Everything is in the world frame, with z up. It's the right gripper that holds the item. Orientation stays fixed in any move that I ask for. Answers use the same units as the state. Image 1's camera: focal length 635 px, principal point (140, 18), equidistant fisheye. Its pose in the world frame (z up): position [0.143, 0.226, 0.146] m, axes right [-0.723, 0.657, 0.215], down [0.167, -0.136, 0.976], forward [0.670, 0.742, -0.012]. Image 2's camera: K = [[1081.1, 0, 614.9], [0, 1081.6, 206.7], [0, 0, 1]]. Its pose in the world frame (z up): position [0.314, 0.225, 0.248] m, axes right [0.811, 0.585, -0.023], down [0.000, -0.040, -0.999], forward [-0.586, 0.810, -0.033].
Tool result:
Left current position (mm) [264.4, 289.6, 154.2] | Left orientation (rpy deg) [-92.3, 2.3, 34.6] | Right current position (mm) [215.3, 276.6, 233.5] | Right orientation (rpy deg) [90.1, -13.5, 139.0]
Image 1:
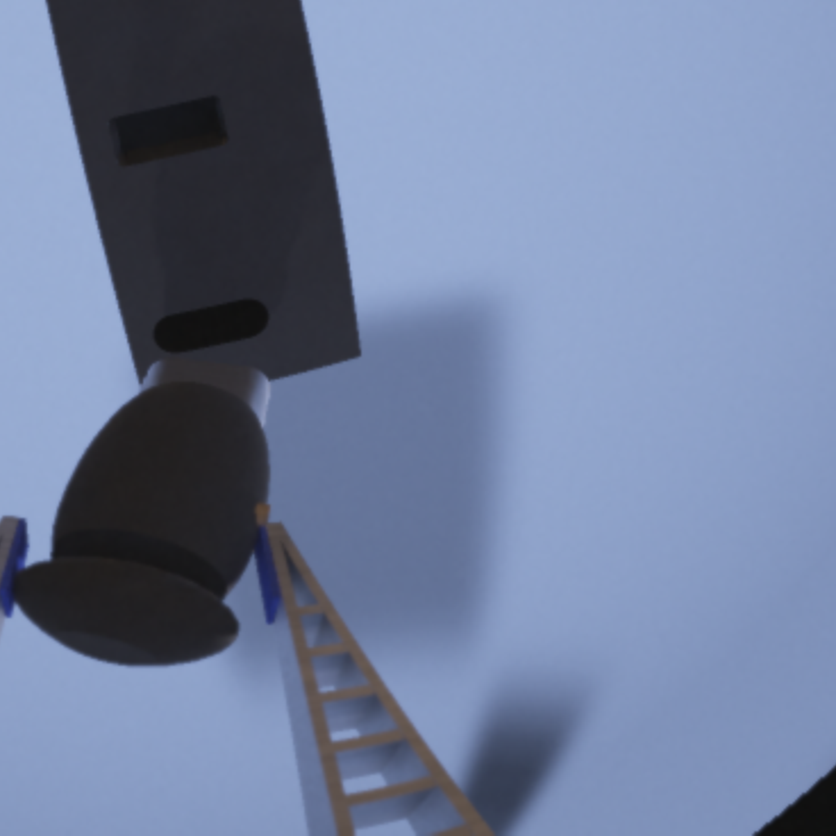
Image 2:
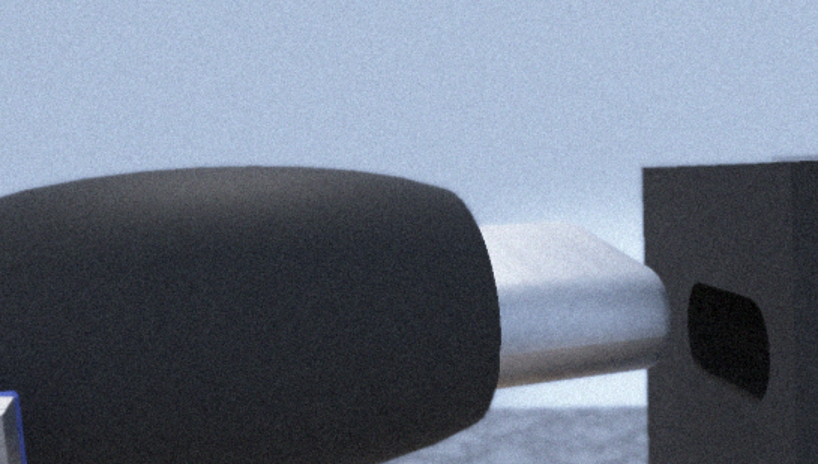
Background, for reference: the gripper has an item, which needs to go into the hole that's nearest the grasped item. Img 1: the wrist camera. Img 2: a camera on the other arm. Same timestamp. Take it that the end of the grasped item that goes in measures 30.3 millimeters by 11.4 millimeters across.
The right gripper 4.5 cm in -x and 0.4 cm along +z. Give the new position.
[170.3, 276.6, 237.5]

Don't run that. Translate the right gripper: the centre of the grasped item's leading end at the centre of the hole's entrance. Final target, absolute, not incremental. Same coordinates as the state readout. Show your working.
Now at [215.3, 276.6, 233.5]
Move by [7.7, 13.3, -7.1]
x: 215.3 + 7.7 = 223.0
y: 276.6 + 13.3 = 289.9
z: 233.5 - 7.1 = 226.4
Answer: [223.0, 289.9, 226.4]
